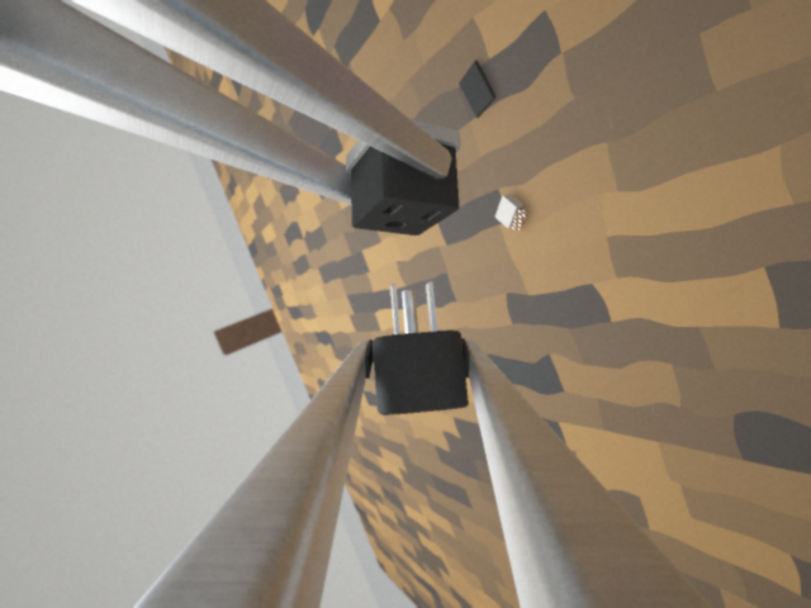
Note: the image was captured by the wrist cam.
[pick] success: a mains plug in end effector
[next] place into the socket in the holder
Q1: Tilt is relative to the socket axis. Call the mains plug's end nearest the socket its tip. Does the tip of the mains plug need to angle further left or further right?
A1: Further right
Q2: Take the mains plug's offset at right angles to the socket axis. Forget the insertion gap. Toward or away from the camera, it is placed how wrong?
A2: Too far away from the camera
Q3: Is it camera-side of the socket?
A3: No.
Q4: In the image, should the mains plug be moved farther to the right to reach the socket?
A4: No
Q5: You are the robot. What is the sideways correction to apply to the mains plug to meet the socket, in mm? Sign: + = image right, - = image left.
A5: -1 mm
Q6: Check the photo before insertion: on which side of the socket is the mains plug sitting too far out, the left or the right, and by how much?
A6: The right, 1 mm
